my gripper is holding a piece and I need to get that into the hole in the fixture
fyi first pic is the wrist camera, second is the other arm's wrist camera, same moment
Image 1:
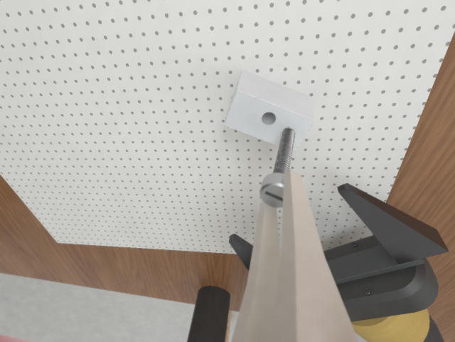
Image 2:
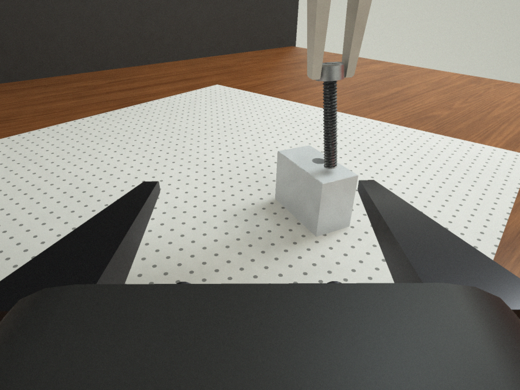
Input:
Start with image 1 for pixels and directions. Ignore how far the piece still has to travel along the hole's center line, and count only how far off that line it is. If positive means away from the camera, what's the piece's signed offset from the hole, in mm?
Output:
+9.0 mm
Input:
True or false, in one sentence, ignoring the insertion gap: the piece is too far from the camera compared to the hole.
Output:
True, it is too far from the camera.
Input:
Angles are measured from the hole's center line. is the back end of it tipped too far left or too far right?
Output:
left
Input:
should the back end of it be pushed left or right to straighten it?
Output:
right
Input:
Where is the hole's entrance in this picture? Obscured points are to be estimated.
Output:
[268, 118]
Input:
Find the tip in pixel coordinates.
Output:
[288, 132]
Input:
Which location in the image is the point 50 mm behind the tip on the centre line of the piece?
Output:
[278, 185]
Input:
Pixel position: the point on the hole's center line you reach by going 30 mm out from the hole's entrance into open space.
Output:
[268, 145]
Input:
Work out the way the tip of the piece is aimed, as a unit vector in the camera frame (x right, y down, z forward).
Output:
[0.28, -0.61, 0.74]
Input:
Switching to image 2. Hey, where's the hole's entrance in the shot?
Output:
[318, 160]
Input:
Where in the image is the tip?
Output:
[330, 166]
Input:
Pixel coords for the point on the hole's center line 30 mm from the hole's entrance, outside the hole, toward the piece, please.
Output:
[324, 114]
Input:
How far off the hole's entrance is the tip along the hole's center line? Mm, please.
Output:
2.8 mm
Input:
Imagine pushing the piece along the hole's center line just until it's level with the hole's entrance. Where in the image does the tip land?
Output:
[329, 171]
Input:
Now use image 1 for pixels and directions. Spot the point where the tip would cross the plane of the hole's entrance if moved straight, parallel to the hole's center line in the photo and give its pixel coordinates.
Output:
[288, 130]
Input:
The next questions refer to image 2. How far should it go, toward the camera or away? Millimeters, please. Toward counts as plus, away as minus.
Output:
-13.0 mm
